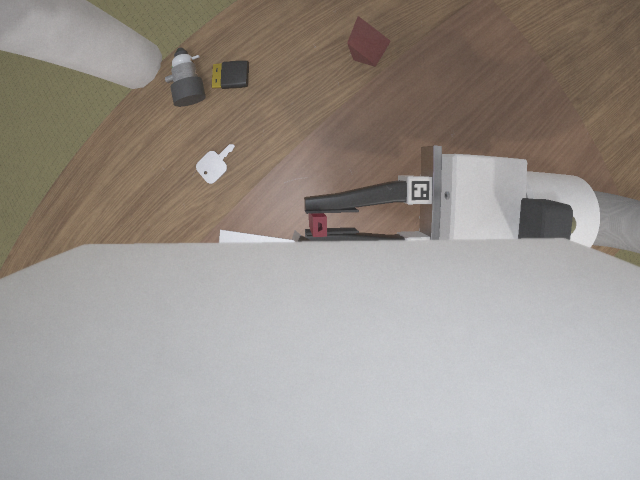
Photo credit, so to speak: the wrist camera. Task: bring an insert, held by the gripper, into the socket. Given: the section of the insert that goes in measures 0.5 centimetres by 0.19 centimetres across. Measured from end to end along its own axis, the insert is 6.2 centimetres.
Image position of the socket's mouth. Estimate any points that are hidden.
(320, 226)
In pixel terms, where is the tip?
(294, 234)
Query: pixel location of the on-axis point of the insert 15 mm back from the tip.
(301, 240)
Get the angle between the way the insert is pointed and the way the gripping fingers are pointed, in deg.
17°
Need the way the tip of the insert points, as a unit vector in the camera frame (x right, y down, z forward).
[-0.29, -0.22, 0.93]
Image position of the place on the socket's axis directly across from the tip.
(320, 228)
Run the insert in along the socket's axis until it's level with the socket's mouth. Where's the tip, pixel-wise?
(294, 232)
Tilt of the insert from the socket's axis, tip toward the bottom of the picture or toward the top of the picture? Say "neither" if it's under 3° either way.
neither
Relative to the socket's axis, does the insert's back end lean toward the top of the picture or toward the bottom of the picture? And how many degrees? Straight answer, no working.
0°
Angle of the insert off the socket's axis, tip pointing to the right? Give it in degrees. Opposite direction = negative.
-11
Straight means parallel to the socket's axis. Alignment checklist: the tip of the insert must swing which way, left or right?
right
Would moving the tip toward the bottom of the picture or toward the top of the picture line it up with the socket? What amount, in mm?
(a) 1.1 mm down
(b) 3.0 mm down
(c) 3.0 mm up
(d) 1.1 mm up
c
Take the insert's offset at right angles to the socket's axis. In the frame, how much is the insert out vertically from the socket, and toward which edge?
3.0 mm, toward the bottom edge
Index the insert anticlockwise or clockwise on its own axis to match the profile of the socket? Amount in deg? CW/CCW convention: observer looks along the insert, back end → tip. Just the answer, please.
anticlockwise, 21°
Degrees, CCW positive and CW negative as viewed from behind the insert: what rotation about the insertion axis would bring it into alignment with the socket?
21°
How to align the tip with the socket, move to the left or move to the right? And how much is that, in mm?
right, 14.4 mm
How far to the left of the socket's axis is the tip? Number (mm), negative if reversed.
14.4
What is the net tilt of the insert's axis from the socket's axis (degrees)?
11°
